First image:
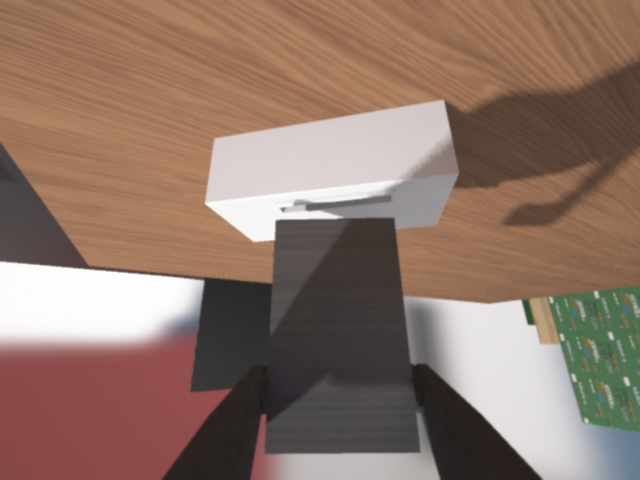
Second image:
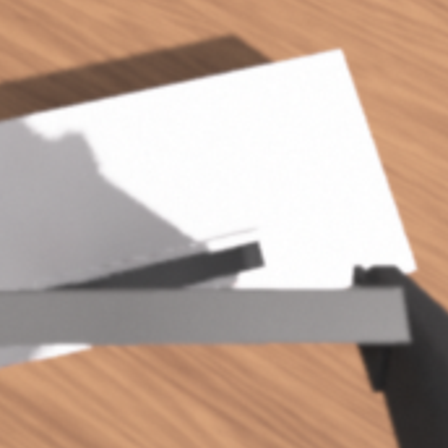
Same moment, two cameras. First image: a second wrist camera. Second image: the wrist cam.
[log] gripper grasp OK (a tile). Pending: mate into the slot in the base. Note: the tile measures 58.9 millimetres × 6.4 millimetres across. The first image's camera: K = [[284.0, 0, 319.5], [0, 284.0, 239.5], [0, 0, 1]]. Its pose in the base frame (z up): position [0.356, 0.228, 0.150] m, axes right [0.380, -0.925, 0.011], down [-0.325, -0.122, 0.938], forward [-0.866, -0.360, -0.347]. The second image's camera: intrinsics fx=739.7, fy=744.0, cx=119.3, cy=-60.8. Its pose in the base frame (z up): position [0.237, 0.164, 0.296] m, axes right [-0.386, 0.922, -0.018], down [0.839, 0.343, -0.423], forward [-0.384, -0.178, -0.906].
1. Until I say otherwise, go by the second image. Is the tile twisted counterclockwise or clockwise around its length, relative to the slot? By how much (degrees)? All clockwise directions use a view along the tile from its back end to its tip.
clockwise, 11 deg

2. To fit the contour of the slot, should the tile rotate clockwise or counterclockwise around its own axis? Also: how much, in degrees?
counterclockwise, 11 deg

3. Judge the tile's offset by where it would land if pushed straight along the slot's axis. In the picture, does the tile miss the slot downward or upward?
It misses downward in the picture.

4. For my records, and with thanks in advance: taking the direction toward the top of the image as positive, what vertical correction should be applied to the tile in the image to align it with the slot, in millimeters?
+5.6 mm
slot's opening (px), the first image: (333, 204)
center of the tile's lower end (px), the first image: (334, 220)
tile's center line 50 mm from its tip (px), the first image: (337, 323)
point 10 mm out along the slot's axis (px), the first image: (334, 221)
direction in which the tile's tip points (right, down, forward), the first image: [-0.01, -0.94, 0.35]
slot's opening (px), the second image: (155, 278)
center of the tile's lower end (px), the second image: (157, 302)
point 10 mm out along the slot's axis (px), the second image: (156, 277)
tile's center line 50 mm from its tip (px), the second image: (165, 307)
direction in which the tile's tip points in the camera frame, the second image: [0.02, 0.42, 0.91]
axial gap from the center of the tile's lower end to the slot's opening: 11.9 mm
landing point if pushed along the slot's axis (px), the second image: (156, 301)
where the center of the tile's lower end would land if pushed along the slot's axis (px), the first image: (333, 199)
